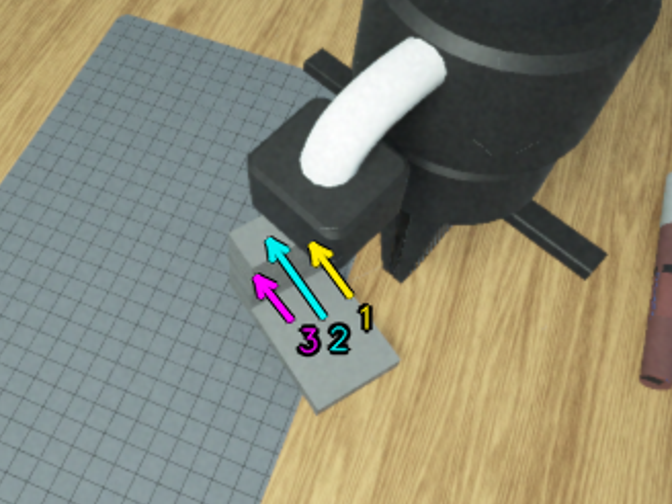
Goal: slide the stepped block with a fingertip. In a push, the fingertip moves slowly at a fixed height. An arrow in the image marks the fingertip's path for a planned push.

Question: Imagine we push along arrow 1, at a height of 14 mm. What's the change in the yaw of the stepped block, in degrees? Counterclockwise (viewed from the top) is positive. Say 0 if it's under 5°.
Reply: 29
